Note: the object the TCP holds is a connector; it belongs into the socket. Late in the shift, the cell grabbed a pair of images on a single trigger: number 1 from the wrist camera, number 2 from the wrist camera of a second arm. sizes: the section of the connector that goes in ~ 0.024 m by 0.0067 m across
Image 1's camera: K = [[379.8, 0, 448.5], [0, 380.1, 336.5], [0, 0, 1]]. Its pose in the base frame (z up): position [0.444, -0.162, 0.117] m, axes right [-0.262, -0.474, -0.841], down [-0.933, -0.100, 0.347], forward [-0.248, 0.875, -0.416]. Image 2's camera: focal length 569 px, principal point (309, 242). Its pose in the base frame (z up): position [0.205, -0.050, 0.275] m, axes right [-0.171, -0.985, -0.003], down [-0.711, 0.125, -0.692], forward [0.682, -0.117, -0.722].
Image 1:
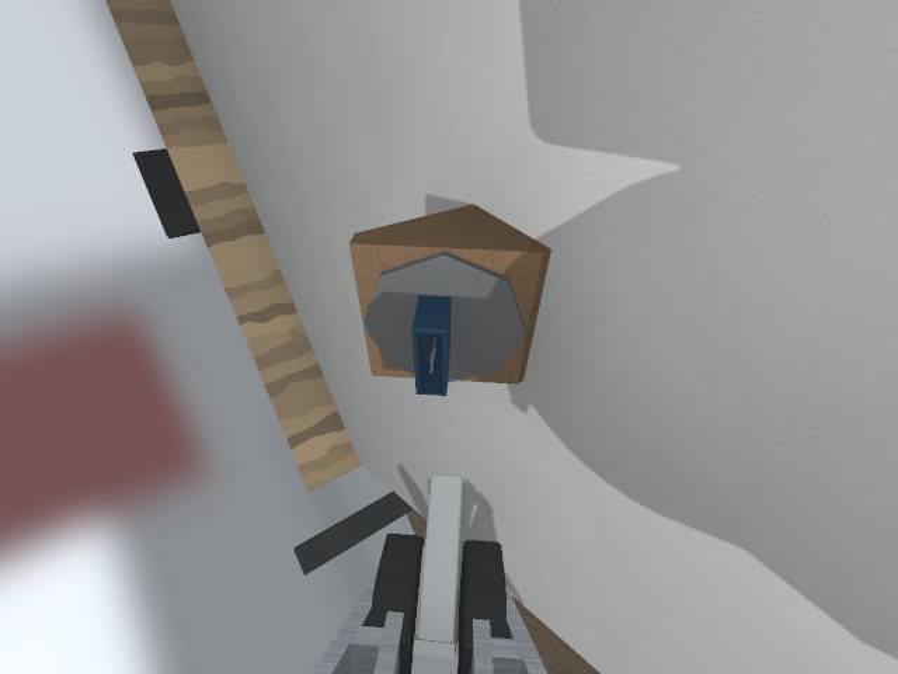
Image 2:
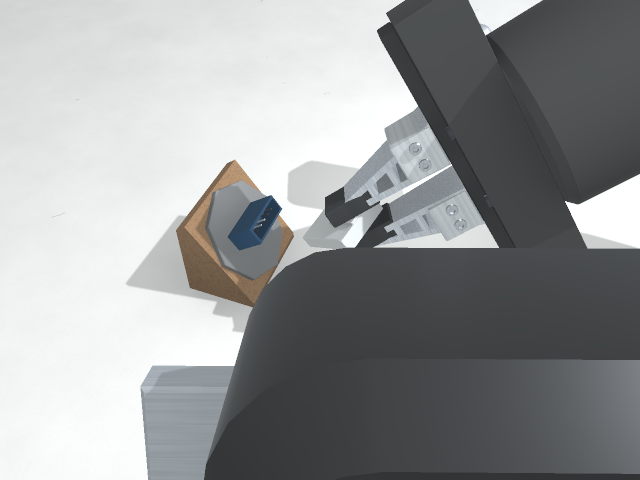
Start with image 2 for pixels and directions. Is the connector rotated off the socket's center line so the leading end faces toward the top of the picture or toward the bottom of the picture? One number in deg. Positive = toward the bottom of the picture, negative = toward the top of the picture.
-10
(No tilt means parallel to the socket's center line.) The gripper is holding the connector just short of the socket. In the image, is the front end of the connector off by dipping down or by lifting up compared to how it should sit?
up
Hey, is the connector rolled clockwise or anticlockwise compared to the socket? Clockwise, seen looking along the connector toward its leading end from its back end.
anticlockwise
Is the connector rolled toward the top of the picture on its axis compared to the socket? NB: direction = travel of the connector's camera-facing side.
no
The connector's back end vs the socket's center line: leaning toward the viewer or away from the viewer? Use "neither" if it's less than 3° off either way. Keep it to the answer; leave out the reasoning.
toward
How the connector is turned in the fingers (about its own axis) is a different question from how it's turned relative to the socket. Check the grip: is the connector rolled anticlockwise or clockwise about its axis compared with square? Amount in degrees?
anticlockwise, 4°
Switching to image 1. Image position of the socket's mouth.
(430, 365)
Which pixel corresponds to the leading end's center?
(450, 481)
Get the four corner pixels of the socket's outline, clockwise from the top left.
(416, 333), (443, 334), (442, 393), (419, 392)
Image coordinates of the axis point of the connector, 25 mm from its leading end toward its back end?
(441, 610)
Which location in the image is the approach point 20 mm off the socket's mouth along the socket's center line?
(422, 422)
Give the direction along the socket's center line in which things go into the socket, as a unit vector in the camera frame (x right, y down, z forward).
[0.06, -0.66, 0.75]
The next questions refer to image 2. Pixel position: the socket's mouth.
(266, 218)
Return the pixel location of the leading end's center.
(320, 223)
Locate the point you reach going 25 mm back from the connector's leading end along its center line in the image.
(355, 224)
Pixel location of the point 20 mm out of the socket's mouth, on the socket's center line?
(296, 208)
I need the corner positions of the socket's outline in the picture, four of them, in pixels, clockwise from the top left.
(272, 198), (280, 208), (261, 240), (252, 229)
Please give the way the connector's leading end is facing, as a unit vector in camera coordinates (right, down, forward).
[-0.57, -0.04, 0.82]
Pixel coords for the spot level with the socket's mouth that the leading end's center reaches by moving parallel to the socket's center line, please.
(271, 238)
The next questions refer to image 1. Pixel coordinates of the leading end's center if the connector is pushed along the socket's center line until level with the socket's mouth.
(456, 381)
